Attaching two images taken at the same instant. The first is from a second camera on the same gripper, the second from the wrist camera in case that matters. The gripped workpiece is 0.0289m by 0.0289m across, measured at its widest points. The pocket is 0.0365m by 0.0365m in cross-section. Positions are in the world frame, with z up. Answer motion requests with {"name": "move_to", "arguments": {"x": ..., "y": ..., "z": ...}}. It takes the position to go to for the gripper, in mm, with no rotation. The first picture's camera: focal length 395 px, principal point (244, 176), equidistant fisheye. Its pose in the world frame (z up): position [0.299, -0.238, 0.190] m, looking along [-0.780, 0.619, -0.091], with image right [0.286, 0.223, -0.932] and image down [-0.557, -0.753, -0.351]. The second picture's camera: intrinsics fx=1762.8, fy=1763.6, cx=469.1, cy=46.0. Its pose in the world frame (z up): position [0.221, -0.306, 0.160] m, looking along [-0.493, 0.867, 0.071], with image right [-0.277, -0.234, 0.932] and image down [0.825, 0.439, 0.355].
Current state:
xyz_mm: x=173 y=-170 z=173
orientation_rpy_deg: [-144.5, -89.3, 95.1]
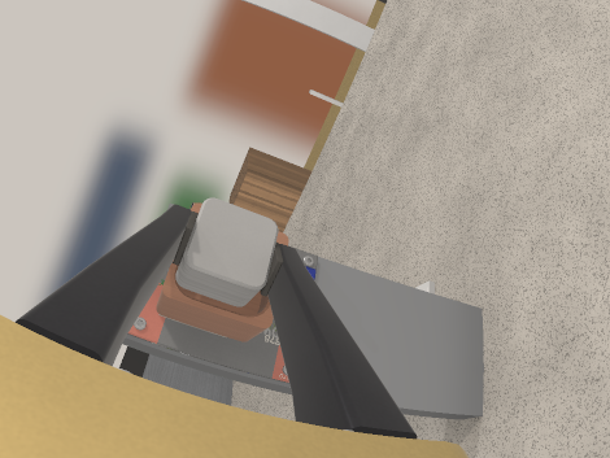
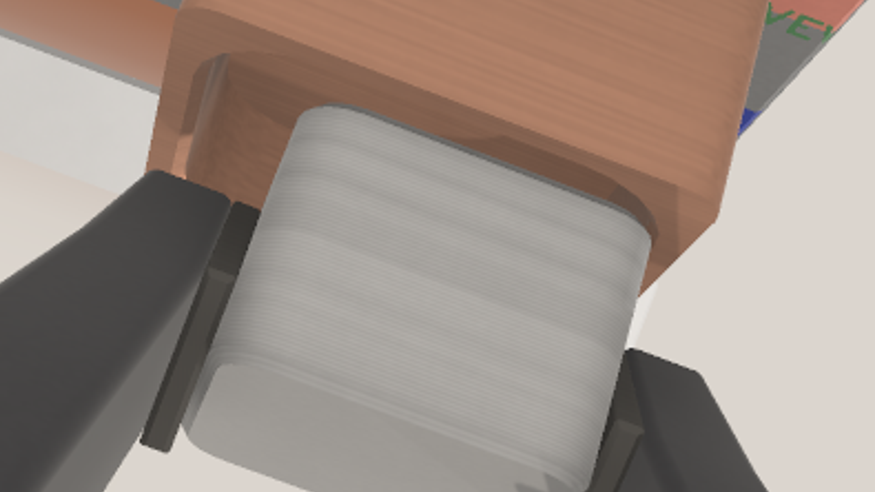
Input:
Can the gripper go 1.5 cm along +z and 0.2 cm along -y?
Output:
{"name": "move_to", "arguments": {"x": 173, "y": -172, "z": 188}}
